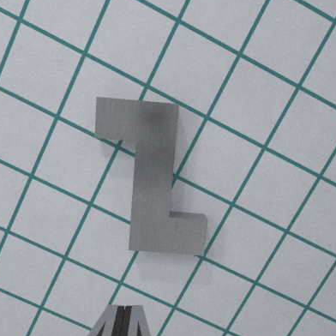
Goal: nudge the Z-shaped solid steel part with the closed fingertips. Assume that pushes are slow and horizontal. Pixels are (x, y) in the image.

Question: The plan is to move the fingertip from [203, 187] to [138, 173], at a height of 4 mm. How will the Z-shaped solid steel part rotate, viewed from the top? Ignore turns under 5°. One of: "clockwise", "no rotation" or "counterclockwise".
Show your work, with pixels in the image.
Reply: In the image, it goes mostly left.
The center of mass is at [152, 178].
The push's line passes through the center of mass.
Pushing left, through the center of mass, slides it with almost no turn.
Answer: no rotation
